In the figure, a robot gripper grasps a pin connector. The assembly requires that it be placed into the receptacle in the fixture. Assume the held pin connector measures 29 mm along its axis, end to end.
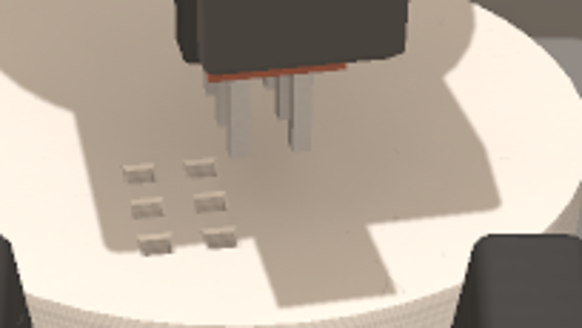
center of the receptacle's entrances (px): [179, 205]
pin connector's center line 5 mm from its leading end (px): [256, 84]
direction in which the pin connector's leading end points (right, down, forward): [-0.01, 0.79, 0.61]
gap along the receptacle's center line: 5 mm
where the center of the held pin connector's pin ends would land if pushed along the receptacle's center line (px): [255, 148]
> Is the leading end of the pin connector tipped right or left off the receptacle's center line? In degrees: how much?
0°
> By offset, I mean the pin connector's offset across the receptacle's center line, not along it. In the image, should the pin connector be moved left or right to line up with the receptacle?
Left
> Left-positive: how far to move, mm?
10 mm
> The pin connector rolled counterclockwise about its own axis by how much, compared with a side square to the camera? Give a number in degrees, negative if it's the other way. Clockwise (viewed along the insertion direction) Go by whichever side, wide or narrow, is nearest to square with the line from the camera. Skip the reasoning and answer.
12
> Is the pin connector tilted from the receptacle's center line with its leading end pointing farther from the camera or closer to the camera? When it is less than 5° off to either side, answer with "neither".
neither
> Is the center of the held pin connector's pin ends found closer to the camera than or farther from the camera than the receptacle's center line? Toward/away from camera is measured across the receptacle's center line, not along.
farther
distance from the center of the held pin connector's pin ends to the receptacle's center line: 17 mm
